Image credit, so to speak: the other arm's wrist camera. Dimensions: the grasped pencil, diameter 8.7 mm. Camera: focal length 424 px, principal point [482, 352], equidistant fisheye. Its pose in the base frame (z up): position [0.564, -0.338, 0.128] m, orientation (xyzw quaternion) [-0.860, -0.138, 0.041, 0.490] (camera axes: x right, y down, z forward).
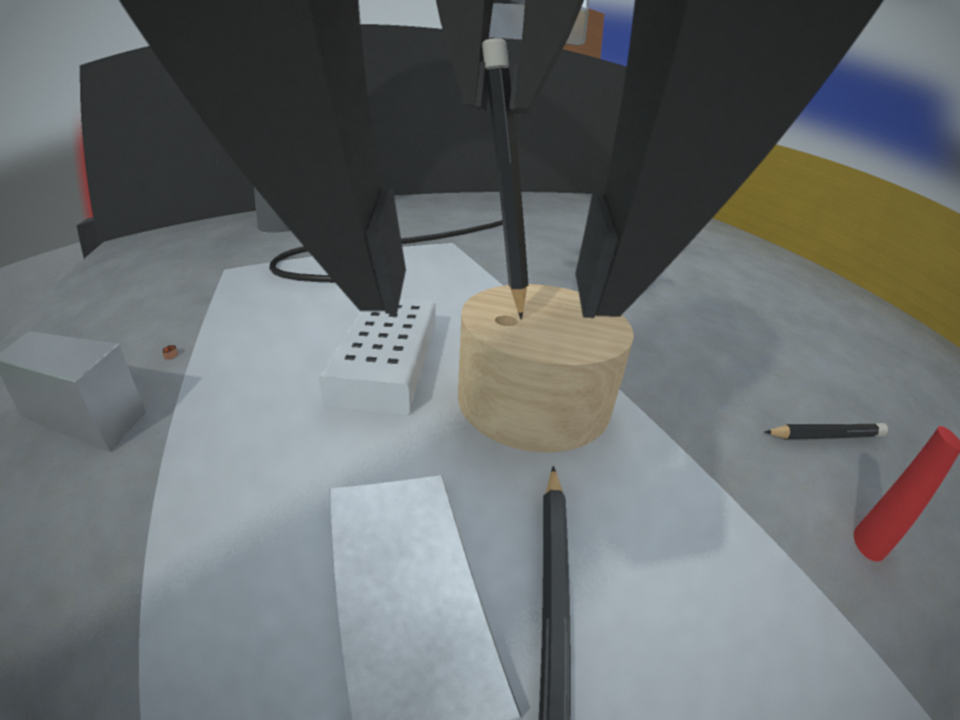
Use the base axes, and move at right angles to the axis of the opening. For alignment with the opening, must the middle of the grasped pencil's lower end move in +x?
no
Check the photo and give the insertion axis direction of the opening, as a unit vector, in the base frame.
[0.00, 0.00, -1.00]
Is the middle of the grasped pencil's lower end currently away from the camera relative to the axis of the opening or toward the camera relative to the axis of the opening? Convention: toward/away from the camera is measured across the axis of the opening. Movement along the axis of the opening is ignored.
away
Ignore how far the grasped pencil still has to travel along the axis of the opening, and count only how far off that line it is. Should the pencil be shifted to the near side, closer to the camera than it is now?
Yes
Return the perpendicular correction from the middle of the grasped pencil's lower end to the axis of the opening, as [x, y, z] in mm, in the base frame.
[-5.8, -3.7, 0.0]
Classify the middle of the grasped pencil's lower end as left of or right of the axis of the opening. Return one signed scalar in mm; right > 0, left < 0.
+6.3
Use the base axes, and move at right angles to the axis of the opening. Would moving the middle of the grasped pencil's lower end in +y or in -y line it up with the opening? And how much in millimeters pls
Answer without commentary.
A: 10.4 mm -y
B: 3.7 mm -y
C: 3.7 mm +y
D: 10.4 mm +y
B
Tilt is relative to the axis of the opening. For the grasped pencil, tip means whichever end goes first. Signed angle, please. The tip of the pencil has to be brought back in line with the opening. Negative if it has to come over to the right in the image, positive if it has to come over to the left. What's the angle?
10°
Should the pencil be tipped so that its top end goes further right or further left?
right
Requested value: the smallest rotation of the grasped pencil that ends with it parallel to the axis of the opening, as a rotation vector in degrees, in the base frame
[-3, 10, 0]
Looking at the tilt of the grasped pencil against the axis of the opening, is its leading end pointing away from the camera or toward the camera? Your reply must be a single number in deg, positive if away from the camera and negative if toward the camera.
+1
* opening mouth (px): [506, 320]
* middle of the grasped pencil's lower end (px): [521, 319]
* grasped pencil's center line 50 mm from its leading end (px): [511, 206]
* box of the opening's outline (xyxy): [494, 315, 517, 326]
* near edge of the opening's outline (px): [505, 326]
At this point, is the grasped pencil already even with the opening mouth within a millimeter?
yes
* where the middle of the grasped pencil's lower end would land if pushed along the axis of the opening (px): [521, 319]
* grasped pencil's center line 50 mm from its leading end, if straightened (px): [533, 206]
